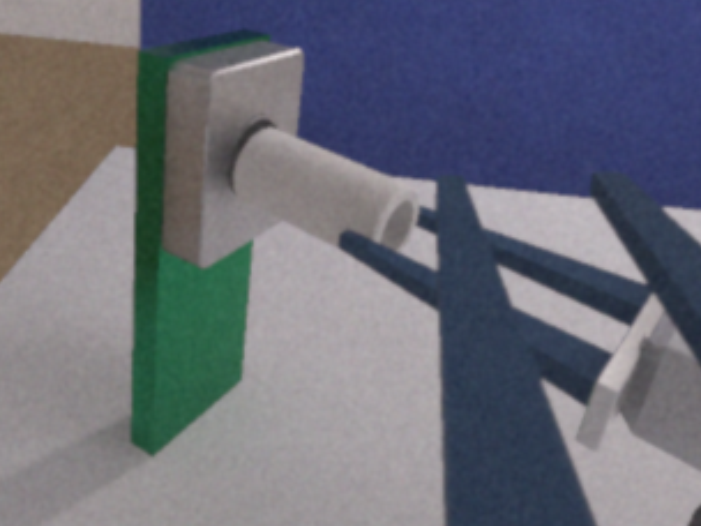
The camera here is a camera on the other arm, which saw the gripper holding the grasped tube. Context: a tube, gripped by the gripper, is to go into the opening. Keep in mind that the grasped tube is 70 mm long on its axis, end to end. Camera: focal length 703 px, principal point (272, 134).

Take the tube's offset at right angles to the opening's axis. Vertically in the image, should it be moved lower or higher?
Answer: Higher
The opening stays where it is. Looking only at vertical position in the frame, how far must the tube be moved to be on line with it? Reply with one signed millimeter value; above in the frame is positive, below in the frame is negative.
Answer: +3 mm
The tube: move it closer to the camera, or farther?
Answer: Farther
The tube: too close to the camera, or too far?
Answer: Too close
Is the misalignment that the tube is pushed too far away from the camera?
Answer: No
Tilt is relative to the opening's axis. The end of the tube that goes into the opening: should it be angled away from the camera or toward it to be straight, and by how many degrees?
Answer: Toward the camera, 4°
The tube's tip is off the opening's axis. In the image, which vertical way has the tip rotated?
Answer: Up
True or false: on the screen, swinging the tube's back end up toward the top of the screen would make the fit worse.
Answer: False
